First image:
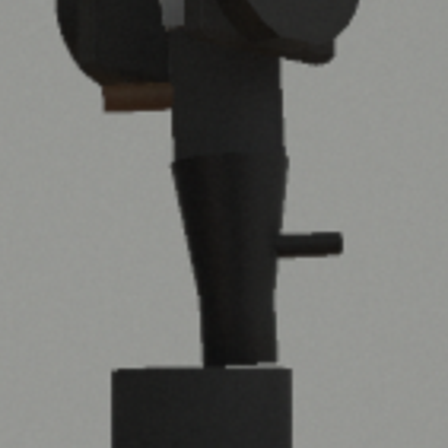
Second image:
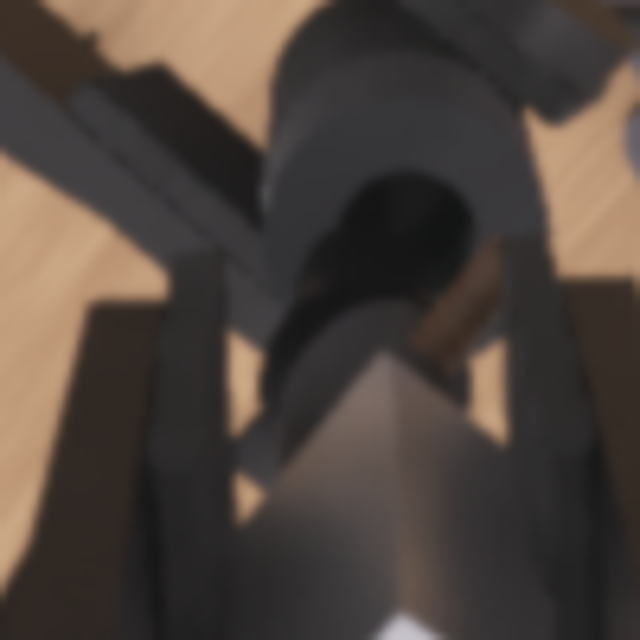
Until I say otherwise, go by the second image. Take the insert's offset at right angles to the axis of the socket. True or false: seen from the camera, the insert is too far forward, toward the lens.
False
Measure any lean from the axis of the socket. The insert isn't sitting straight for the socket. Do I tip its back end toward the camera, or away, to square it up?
Away
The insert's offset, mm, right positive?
-2.3 mm
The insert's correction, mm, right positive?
2.3 mm
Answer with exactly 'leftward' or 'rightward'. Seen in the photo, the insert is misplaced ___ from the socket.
leftward
